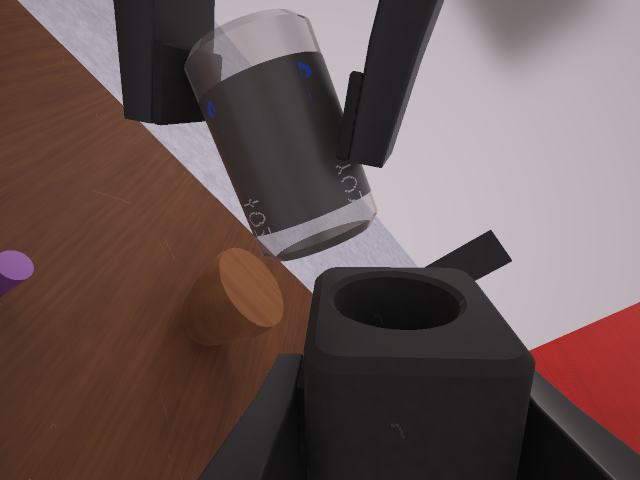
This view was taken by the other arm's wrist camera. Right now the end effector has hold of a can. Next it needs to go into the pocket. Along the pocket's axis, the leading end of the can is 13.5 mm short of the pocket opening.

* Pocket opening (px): x=395, y=295
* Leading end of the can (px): x=322, y=239
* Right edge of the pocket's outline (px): x=459, y=298
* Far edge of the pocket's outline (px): x=391, y=272
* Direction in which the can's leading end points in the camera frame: [0.36, 0.92, 0.17]
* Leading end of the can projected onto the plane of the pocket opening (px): x=323, y=297

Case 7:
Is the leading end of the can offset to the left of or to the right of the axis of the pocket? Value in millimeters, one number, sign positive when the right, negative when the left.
-16.0

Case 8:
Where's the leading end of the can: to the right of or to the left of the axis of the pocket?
Left

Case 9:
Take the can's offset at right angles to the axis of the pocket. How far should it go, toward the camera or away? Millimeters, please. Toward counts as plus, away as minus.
-2.3 mm

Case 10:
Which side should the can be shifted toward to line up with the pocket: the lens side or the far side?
the far side

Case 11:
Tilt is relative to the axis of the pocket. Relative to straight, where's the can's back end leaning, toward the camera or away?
It's leaning away from the camera.

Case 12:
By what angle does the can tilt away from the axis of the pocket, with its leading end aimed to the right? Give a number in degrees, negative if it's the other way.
21
